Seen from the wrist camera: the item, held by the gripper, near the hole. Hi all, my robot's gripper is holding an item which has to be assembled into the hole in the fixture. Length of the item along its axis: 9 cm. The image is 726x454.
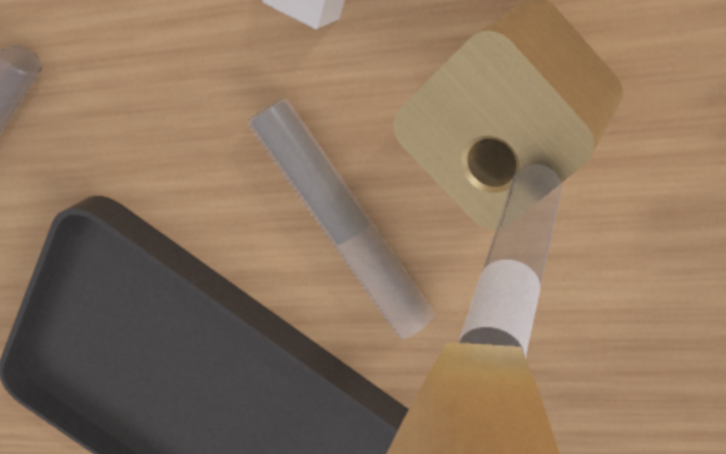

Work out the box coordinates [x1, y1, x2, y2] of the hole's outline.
[465, 140, 515, 188]

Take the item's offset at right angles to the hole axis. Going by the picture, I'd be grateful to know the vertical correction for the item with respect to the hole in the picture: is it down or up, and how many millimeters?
Up, 3 mm

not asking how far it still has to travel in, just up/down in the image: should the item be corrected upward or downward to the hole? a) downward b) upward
b

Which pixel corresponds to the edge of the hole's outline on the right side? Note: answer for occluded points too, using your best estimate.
(515, 166)

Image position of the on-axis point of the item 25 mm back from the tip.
(523, 235)

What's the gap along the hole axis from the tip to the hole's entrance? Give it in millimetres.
3 mm

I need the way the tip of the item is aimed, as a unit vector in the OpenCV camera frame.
[0.12, -0.52, 0.85]

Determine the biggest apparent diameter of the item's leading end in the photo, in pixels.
45

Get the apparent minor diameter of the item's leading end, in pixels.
39

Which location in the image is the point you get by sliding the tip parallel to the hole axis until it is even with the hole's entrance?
(539, 180)

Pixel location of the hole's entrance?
(490, 164)

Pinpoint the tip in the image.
(537, 184)

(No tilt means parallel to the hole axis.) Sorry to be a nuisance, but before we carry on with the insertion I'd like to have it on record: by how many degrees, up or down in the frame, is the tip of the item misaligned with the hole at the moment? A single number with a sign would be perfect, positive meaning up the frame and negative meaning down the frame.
+6°

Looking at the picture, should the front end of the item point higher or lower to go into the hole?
lower

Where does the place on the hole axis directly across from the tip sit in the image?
(487, 168)

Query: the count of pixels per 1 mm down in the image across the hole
3.5
